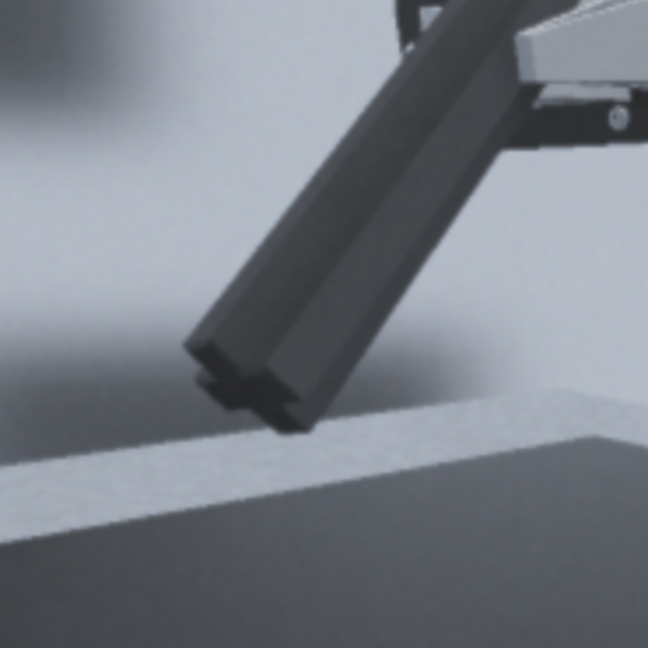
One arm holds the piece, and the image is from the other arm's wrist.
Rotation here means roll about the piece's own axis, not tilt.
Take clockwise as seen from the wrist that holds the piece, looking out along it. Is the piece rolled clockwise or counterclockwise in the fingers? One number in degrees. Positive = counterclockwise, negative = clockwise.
-13.5

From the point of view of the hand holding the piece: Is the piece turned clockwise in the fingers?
Yes

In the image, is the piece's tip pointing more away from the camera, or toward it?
Toward

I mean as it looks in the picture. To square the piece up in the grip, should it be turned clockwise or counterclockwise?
Clockwise
